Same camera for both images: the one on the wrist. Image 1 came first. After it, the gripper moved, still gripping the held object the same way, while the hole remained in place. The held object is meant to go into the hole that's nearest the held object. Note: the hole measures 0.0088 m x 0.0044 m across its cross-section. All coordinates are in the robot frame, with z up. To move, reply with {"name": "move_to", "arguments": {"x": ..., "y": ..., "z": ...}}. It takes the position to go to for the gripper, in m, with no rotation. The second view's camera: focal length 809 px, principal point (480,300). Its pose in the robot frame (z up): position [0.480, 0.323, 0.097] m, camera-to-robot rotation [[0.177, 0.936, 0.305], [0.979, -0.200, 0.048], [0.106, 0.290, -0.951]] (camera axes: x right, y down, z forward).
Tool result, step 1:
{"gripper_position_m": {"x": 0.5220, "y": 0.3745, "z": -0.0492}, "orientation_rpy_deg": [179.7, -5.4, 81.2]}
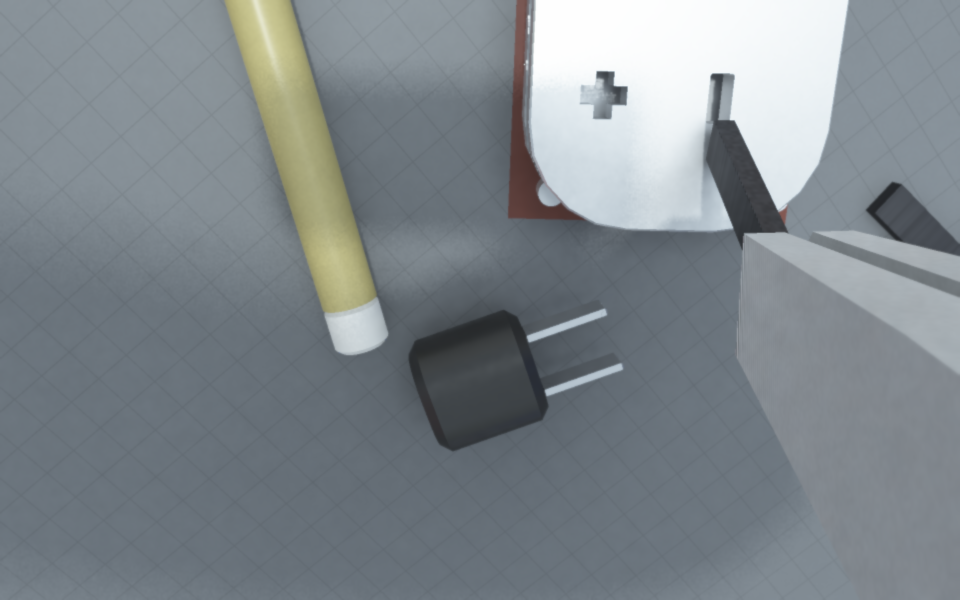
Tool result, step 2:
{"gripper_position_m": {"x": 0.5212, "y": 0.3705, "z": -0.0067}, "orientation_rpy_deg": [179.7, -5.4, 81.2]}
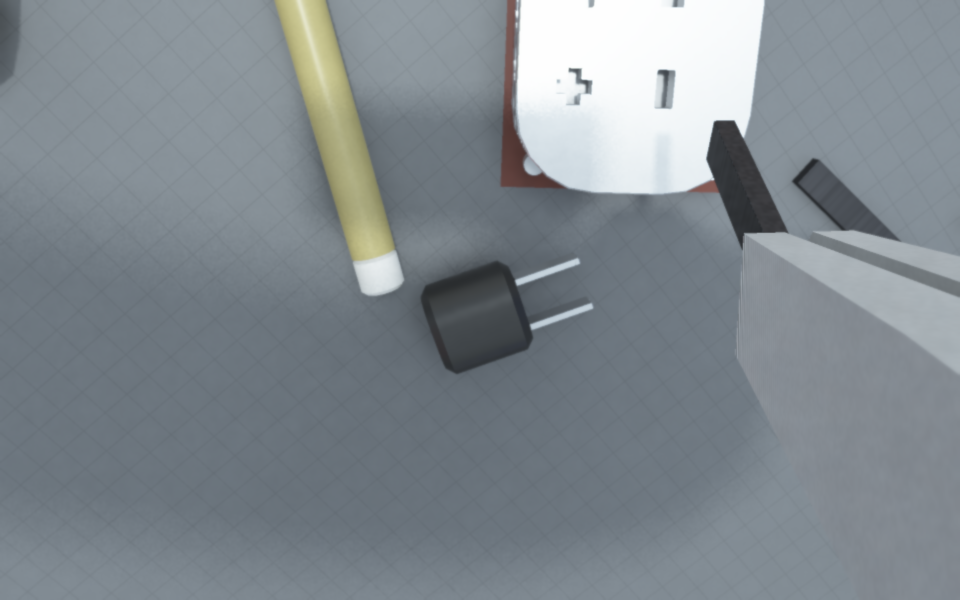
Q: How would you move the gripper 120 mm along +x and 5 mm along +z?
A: {"name": "move_to", "arguments": {"x": 0.6412, "y": 0.3705, "z": -0.0017}}
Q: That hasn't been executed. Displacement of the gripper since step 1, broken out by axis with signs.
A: {"x": -0.0008, "y": -0.0040, "z": 0.0425}
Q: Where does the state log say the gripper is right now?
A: {"x": 0.5212, "y": 0.3705, "z": -0.0067}
